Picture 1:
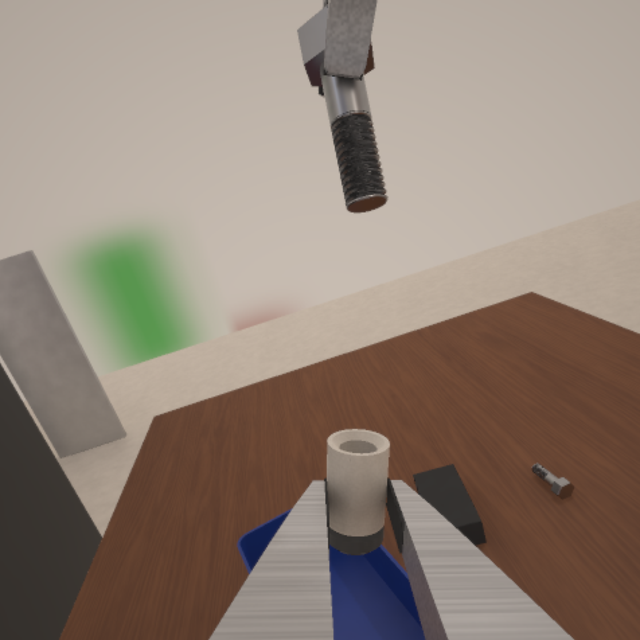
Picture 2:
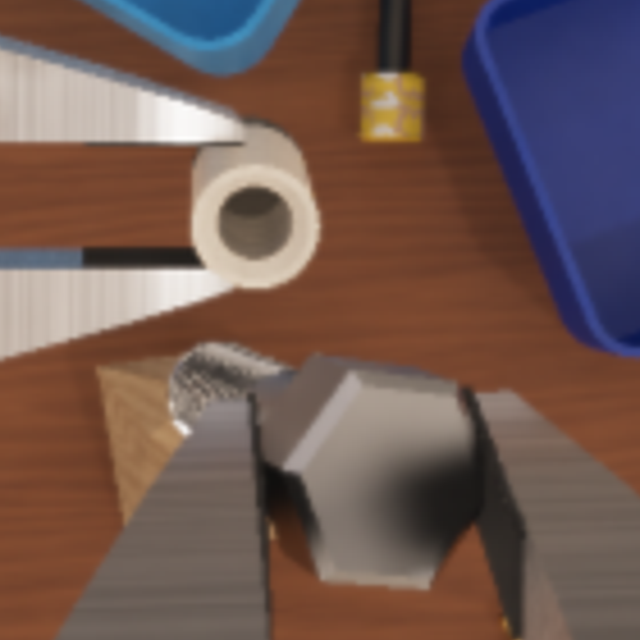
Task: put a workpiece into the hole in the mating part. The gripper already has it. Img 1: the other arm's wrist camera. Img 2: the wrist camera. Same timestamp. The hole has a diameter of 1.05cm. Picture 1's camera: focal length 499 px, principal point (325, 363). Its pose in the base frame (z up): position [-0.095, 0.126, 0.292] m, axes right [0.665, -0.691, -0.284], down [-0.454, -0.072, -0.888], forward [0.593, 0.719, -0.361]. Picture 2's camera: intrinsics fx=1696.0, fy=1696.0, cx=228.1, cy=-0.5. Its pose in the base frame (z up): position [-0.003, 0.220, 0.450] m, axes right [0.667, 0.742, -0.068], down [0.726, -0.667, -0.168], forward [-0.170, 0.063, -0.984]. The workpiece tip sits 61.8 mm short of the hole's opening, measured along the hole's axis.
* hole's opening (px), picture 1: (358, 441)
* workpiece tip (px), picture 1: (367, 205)
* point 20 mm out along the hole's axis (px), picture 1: (361, 372)
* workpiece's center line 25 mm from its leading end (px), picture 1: (346, 100)
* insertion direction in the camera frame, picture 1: [-0.03, 0.96, 0.27]
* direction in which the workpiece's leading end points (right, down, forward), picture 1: [0.19, 0.98, -0.04]
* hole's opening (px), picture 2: (255, 227)
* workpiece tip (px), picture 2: (213, 390)
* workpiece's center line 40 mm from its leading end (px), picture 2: (384, 476)
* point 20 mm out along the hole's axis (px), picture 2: (261, 273)
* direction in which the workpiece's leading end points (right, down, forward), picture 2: [-0.33, 0.05, 0.94]
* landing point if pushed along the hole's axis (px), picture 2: (207, 216)
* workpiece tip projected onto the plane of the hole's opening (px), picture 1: (355, 452)

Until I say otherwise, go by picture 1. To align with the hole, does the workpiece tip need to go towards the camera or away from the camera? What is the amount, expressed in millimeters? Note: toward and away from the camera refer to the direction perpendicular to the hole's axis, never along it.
away, 7 mm

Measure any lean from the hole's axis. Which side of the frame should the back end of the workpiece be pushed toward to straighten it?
Right

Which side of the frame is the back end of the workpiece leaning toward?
Left

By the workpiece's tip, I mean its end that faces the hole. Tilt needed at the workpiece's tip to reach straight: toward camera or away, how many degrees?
Away, 17°

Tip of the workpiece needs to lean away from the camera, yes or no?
Yes
